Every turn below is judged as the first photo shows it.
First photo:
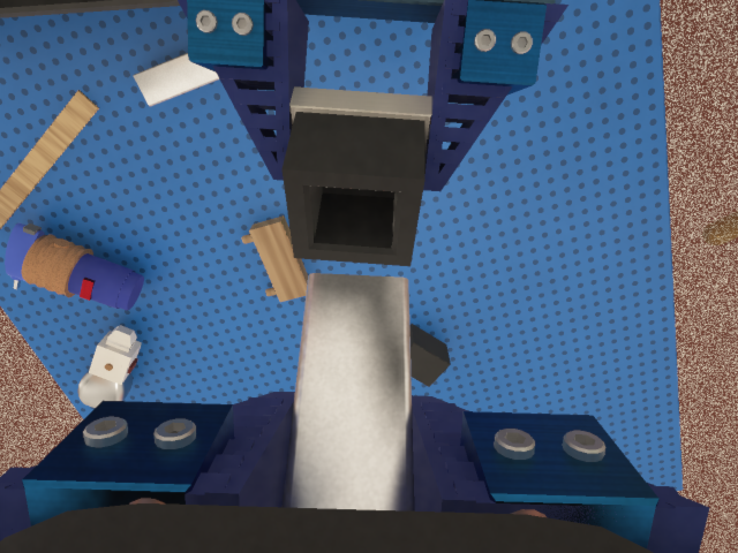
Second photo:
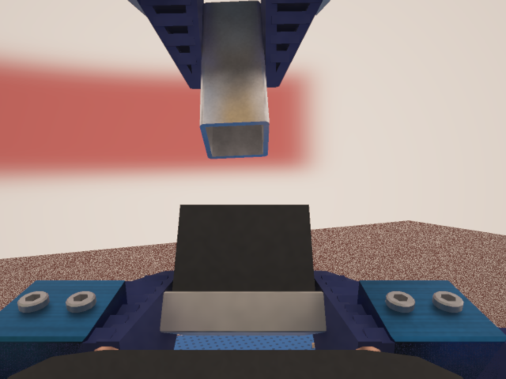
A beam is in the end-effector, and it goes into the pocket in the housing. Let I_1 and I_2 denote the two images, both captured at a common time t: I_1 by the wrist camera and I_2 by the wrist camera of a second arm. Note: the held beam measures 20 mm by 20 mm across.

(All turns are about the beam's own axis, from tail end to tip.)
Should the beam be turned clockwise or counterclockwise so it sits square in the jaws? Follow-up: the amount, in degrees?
2 degrees counterclockwise
